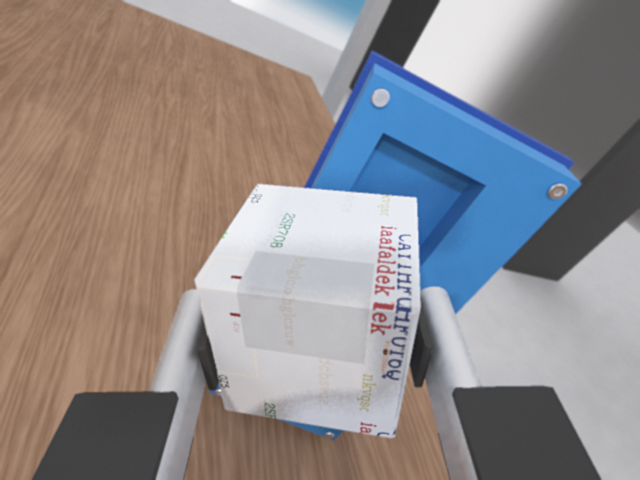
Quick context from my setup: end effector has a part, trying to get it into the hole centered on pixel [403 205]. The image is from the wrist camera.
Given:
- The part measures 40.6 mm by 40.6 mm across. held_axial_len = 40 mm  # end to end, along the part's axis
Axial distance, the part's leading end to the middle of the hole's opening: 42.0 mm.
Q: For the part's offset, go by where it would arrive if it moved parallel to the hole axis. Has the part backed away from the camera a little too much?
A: No
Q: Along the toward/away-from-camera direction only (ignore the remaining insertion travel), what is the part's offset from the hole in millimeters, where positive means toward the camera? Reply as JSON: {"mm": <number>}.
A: {"mm": 7}
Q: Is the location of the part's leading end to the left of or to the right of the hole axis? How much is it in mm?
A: Left, 22 mm
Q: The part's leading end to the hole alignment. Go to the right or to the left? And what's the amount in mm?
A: Right, 22 mm
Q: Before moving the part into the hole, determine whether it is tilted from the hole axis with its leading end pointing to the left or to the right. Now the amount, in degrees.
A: Right, 3°
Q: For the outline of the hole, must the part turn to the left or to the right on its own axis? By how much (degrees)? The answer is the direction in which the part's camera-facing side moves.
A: Right, 25°
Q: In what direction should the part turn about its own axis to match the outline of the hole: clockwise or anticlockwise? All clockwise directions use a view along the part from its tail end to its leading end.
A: Clockwise
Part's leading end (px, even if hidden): (333, 252)
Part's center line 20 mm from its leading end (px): (321, 301)
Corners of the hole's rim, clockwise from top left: (383, 132), (486, 185), (421, 266), (330, 223)
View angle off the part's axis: 38°
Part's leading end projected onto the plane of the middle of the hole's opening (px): (344, 187)
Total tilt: 3°
